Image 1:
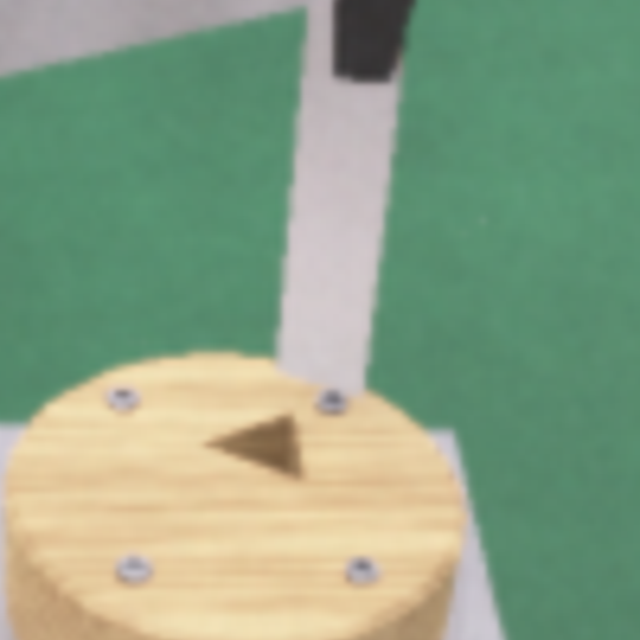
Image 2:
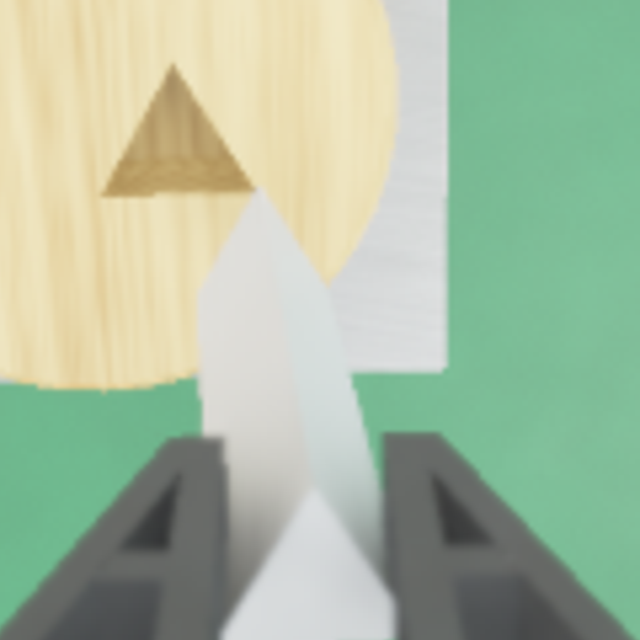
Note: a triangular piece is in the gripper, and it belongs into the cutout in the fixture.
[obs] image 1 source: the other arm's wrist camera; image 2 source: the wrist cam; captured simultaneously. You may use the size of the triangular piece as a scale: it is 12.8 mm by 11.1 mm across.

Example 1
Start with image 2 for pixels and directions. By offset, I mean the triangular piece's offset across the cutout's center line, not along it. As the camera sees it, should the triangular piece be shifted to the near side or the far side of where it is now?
the near side
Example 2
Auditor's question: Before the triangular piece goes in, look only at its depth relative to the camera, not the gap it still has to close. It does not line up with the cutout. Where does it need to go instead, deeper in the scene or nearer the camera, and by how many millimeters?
Nearer the camera, 8 mm
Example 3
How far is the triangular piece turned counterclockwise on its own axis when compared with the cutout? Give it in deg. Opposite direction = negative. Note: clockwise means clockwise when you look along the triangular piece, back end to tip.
0
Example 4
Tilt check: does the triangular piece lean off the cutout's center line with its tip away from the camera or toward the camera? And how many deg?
0°
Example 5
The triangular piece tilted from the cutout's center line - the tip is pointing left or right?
left
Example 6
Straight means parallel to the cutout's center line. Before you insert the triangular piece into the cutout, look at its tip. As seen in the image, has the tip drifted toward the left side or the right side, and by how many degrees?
The left side, 3 degrees
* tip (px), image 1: (329, 373)
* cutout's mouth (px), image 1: (266, 445)
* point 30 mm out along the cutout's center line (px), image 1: (285, 253)
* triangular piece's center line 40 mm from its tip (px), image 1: (359, 96)
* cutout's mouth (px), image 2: (176, 151)
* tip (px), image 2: (261, 257)
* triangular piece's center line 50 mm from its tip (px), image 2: (303, 520)
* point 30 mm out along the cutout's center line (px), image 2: (158, 261)
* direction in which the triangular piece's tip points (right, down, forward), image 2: [-0.06, -0.30, 0.95]
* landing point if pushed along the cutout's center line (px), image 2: (261, 234)
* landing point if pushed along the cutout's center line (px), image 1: (325, 410)
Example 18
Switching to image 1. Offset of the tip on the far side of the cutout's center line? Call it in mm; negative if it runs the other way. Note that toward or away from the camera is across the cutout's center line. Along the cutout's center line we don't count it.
9
